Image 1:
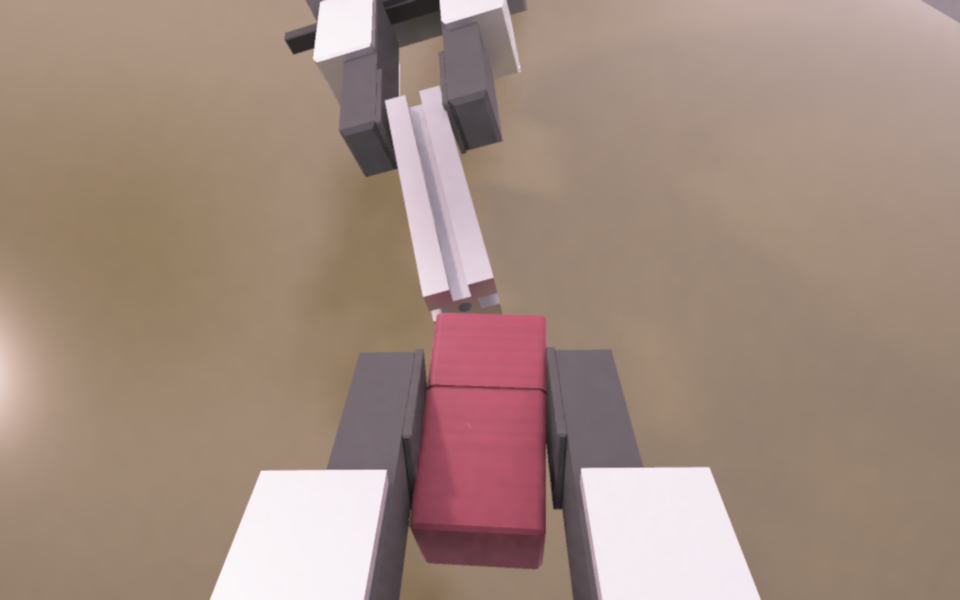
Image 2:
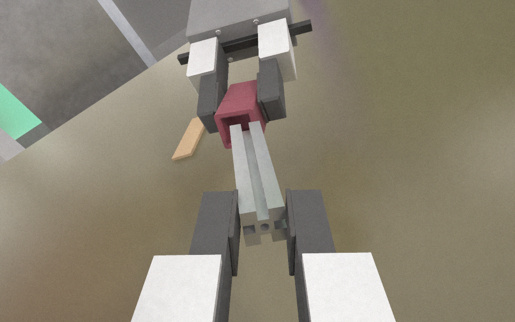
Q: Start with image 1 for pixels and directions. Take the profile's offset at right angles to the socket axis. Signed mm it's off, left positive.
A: 8.6 mm

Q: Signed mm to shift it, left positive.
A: -8.6 mm

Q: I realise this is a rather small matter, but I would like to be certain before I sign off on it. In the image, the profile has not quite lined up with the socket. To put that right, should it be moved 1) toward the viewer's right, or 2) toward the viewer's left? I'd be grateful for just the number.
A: 1

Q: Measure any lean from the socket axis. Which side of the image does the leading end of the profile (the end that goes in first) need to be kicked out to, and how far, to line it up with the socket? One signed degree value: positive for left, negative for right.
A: 15.5°
